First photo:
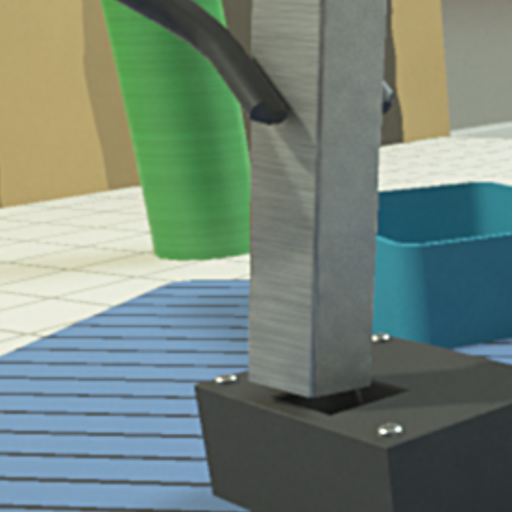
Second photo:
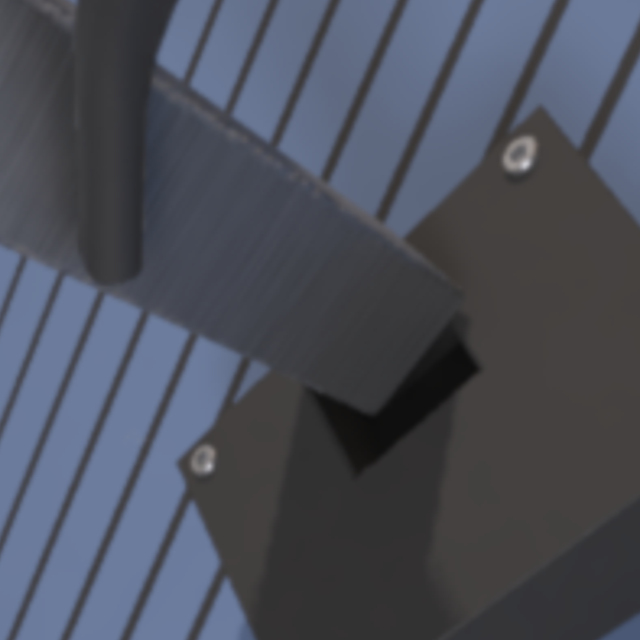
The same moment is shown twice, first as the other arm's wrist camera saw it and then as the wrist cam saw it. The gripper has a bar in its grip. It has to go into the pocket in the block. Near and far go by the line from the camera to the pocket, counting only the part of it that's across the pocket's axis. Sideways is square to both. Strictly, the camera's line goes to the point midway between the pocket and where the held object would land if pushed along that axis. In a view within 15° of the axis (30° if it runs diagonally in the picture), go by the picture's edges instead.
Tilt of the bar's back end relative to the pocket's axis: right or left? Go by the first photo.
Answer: Right
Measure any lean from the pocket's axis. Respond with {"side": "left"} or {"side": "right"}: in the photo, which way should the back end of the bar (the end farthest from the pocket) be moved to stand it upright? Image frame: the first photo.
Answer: {"side": "left"}
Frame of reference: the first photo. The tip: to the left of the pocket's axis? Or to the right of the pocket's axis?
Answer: Left
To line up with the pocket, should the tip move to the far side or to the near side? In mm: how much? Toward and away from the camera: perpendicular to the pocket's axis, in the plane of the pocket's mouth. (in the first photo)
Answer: Far side, 0.1 mm
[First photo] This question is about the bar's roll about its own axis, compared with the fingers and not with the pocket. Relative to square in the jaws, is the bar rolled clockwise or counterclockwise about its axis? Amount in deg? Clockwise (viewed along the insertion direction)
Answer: Counterclockwise, 11.0°
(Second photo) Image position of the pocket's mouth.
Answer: (383, 372)
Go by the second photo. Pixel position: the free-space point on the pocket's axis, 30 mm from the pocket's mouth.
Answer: (259, 279)
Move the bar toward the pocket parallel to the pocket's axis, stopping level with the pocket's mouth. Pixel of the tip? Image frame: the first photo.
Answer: (311, 396)
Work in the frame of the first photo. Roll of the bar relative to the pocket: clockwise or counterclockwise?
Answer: Counterclockwise
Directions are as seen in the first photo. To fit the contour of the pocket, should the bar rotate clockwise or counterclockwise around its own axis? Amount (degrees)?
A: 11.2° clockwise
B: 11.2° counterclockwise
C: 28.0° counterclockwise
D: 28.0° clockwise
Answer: A
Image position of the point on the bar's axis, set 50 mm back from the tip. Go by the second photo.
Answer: (151, 188)
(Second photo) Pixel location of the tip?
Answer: (375, 319)
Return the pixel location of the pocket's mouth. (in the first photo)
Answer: (340, 393)
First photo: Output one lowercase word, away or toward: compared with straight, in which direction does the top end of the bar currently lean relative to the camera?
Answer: away
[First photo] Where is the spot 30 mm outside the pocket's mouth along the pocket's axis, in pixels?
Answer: (325, 265)
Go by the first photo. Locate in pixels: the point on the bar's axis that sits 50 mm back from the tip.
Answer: (316, 158)
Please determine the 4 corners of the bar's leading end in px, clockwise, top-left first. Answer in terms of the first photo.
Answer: (245, 379), (308, 368), (372, 384), (312, 397)
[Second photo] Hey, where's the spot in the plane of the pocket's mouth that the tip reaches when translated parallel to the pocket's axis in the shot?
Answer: (388, 329)
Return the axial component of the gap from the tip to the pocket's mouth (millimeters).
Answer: 3.4 mm
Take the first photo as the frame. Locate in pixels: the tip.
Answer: (310, 382)
